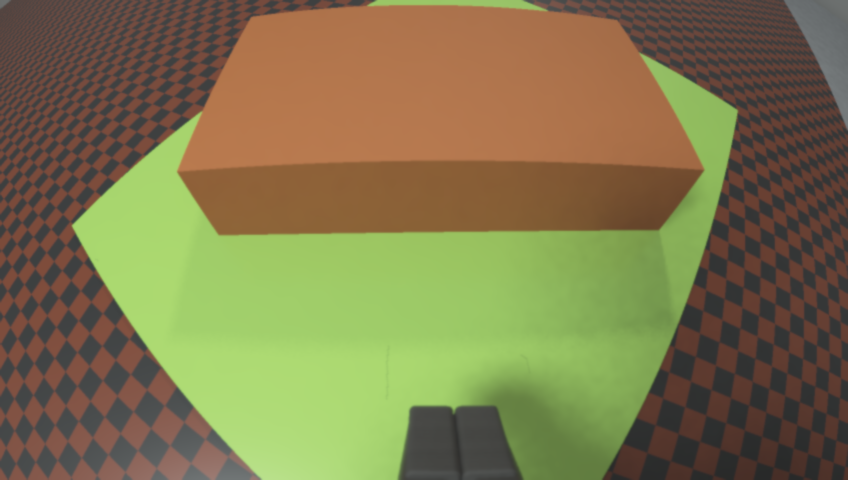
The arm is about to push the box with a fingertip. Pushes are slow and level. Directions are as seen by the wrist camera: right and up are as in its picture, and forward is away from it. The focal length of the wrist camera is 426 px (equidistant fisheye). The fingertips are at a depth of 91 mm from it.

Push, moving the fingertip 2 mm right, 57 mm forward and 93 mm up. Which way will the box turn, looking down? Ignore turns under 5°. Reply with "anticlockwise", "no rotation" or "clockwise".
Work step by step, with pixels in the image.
The push goes from (452, 429) to (446, 103).
In the image, it goes mostly up.
The center of mass is at (442, 102). Projected to the push's height, it's at (444, 76).
The push's line passes through the center of mass.
Pushing up, through the center of mass, slides it with almost no turn.
Answer: no rotation

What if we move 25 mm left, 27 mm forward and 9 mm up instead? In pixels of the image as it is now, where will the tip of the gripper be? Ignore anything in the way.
(360, 361)
